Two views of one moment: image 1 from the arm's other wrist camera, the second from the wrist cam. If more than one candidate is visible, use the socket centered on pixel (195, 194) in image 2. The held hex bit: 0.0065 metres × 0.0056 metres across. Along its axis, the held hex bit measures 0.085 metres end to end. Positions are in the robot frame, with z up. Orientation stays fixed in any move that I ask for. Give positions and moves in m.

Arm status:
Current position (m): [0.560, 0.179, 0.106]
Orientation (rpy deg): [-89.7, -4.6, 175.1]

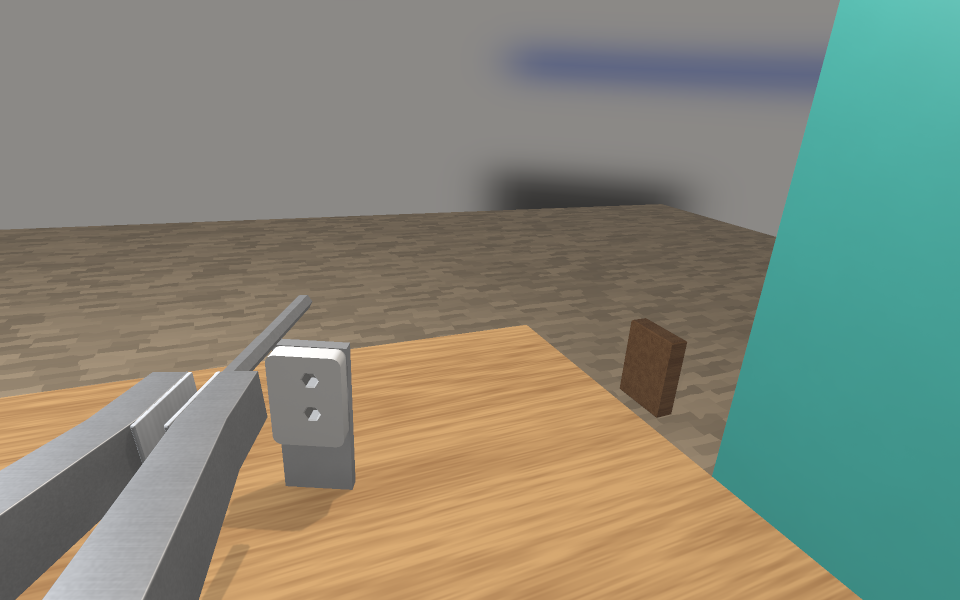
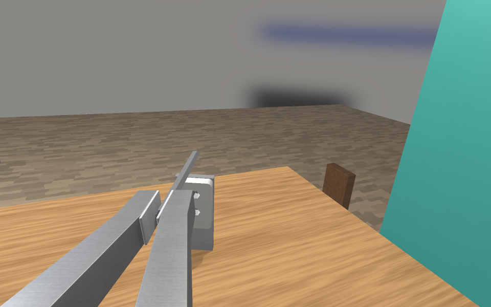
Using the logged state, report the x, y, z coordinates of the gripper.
[0.560, 0.179, 0.106]
